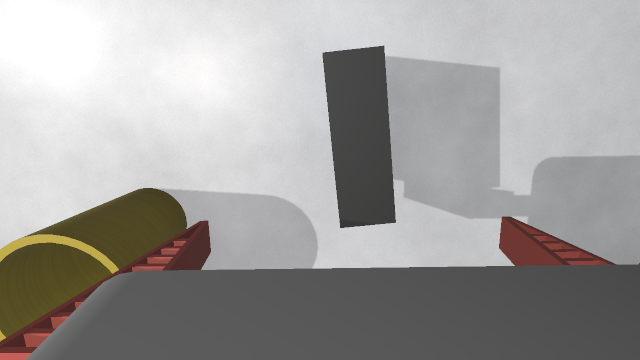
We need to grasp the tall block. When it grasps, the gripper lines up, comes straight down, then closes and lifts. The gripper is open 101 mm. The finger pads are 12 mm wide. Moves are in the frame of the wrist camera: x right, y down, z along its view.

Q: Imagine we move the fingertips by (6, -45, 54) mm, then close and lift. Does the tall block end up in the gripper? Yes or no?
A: Yes

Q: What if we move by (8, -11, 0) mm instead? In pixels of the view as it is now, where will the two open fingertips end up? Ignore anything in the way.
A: (233, 204) and (524, 200)

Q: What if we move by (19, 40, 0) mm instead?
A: (263, 350) and (554, 347)

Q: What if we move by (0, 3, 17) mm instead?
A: (220, 239) and (482, 236)

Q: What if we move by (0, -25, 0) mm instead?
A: (209, 163) and (500, 159)

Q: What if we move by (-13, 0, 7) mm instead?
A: (179, 233) and (456, 229)

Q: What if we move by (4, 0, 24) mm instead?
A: (234, 228) and (484, 225)

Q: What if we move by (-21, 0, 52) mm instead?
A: (193, 221) and (408, 218)
